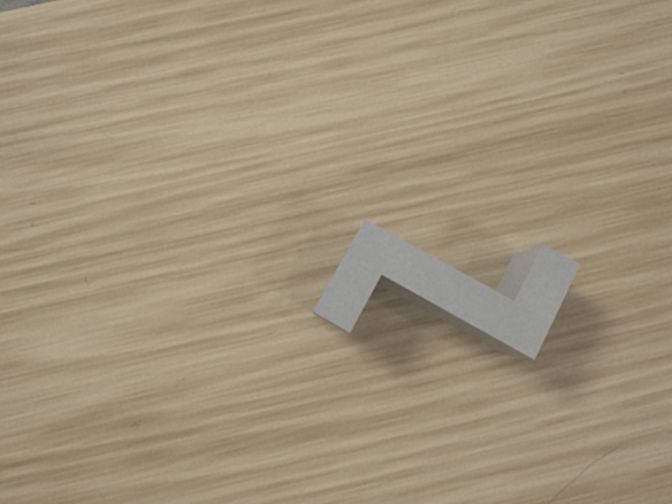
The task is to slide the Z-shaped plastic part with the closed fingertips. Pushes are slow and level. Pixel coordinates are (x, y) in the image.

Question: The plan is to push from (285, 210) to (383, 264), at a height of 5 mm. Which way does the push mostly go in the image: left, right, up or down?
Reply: right

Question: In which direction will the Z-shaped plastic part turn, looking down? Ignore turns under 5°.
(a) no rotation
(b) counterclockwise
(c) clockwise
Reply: a
